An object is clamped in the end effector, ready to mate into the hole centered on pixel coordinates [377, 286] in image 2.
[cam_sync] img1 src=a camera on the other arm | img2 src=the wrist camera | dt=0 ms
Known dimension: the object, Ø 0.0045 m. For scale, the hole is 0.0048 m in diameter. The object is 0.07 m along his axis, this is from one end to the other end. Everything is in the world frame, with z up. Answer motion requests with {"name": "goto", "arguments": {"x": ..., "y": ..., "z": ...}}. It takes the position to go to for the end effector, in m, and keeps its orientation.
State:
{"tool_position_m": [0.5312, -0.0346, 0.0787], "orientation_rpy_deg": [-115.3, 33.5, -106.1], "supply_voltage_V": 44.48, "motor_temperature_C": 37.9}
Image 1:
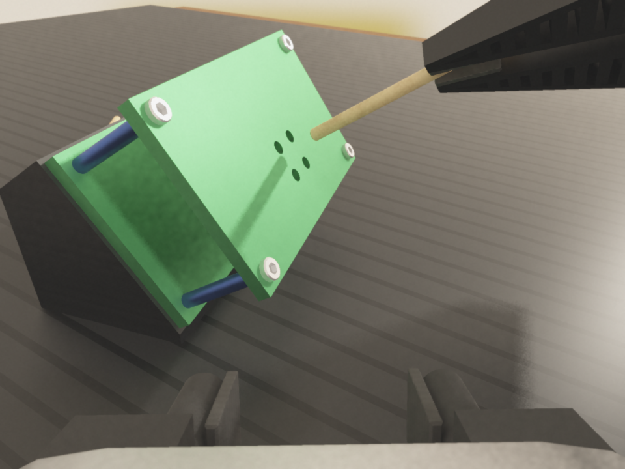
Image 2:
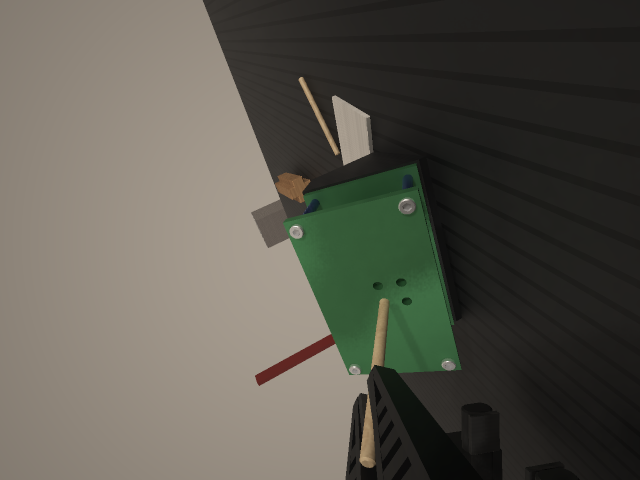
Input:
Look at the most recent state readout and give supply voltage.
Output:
44.48 V
